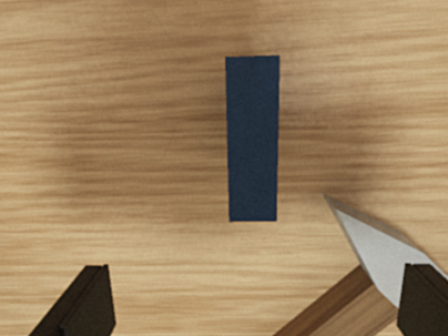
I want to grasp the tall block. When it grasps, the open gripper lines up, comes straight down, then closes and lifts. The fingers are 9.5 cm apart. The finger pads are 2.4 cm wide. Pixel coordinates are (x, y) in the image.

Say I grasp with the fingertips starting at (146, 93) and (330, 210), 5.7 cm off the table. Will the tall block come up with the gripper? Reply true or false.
true
